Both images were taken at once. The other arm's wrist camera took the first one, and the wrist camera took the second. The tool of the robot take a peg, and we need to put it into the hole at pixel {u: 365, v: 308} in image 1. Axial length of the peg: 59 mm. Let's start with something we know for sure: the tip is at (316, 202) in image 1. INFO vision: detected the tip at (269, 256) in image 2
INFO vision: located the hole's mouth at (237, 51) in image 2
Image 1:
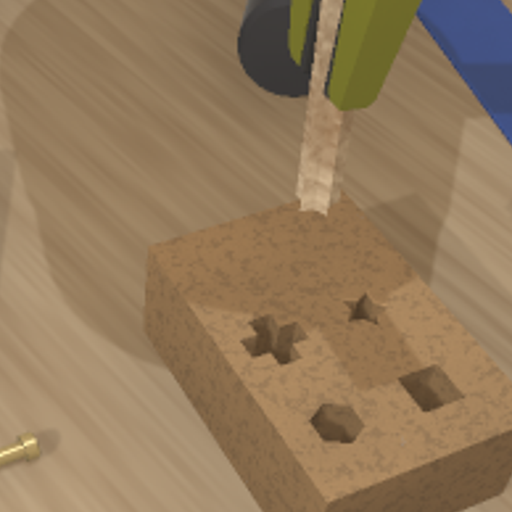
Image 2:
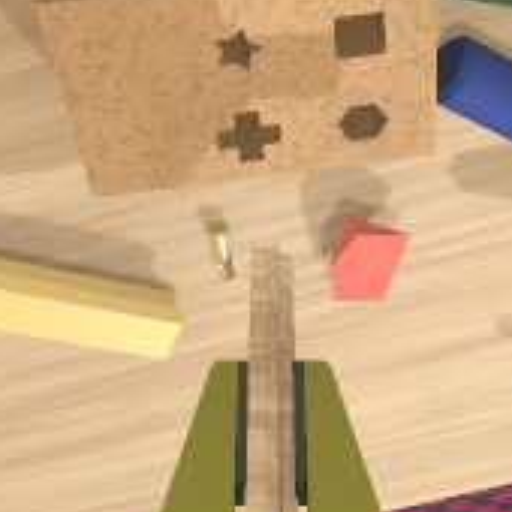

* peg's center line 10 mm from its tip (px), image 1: (323, 154)
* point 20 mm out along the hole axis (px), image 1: (385, 237)
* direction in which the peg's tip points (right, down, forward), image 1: [0.00, 0.63, 0.77]
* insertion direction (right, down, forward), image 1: [-0.03, 0.57, 0.82]
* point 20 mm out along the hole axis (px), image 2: (242, 112)
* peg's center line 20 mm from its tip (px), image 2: (269, 345)
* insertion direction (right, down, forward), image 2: [-0.08, -0.62, 0.78]
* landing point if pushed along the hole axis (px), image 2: (255, 129)
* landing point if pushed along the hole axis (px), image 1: (287, 341)
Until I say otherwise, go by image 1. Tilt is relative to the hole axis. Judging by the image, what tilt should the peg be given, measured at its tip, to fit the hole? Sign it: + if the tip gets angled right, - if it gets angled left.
-3.2°
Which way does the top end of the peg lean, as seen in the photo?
Left
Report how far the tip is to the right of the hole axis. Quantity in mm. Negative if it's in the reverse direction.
-14
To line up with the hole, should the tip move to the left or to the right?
right
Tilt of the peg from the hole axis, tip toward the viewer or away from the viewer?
toward
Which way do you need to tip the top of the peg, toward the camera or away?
toward
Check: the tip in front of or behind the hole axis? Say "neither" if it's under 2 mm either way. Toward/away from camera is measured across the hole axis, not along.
in front
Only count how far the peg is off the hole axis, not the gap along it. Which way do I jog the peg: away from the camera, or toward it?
away
